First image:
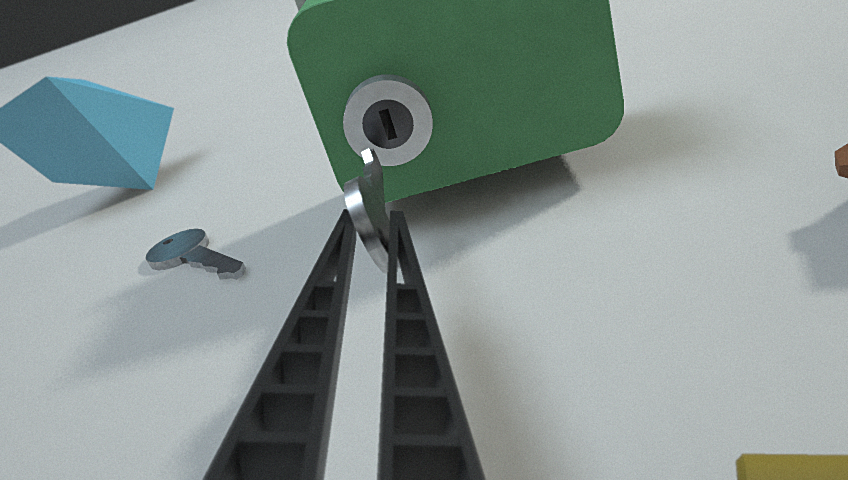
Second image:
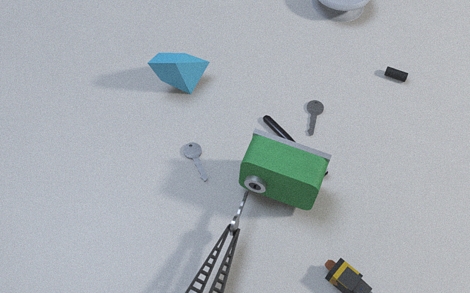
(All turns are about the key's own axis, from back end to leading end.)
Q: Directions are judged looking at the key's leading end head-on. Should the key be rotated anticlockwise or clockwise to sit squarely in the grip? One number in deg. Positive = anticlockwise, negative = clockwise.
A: 28
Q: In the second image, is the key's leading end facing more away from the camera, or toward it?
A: away
